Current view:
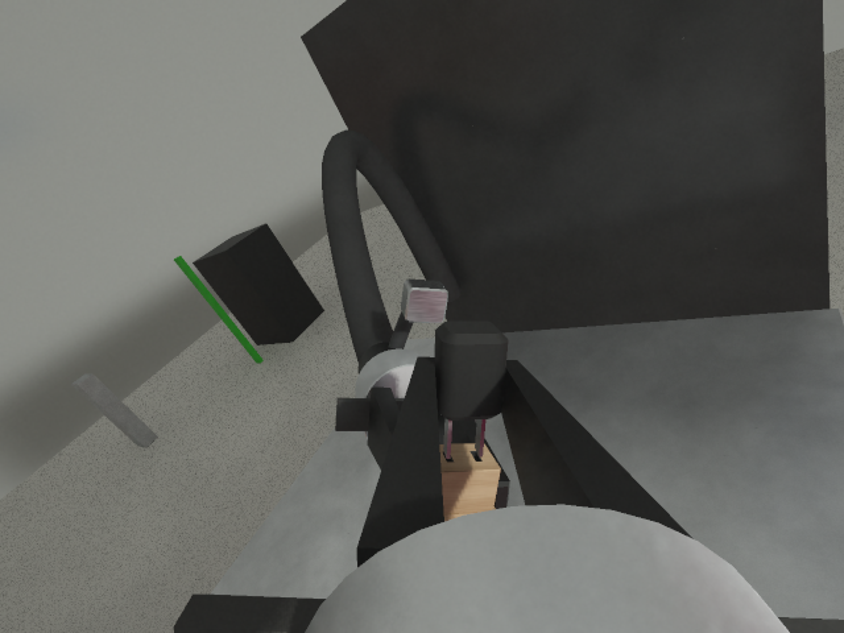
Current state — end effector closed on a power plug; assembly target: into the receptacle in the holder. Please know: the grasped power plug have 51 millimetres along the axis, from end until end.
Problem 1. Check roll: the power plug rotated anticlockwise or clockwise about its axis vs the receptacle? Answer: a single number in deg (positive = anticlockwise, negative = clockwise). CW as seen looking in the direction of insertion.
-4

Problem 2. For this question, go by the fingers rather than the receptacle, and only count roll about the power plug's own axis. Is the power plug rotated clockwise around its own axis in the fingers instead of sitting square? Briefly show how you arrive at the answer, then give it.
Across its tip, its midline runs from (444, 454) to (480, 452)
Square in the fingers, that would run from (444, 453) to (481, 454)
So it's rolled about 9° anticlockwise
Final answer: no

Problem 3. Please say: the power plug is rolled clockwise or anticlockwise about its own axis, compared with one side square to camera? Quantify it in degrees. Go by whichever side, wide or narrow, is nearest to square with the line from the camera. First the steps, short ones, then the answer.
Across its tip, its midline runs from (444, 454) to (480, 452)
Square to the camera, that would run from (444, 451) to (481, 455)
So it's rolled about 15° anticlockwise
Final answer: anticlockwise, 15°

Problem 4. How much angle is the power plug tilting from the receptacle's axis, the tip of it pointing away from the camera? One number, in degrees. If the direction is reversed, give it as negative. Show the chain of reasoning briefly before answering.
If it were straight, the power plug would be seen about 59° from end-on
It's seen about 57° from end-on
Its back end leans 59 - 57 = 2° nearer to the camera, so its tip points further from the camera
Final answer: 2

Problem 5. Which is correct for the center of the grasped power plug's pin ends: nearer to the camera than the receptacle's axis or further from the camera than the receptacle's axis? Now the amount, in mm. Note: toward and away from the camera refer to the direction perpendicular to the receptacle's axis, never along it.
nearer, 14.9 mm

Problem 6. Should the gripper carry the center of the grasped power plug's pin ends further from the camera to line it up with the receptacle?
yes

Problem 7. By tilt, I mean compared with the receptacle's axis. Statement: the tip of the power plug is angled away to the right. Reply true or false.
true

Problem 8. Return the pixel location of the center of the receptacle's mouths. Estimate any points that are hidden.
(462, 456)

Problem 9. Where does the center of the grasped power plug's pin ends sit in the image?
(462, 453)

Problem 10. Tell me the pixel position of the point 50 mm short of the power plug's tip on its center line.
(471, 331)

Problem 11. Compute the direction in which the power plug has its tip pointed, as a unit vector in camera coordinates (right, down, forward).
[-0.03, 0.96, 0.27]

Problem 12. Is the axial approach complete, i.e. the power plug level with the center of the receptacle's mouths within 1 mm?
no

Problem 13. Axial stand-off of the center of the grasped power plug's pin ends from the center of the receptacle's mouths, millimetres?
10.3 mm

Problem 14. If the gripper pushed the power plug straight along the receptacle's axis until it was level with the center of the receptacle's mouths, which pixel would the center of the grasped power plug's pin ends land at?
(459, 476)

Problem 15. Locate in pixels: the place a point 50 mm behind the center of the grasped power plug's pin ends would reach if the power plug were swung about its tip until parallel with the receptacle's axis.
(482, 330)
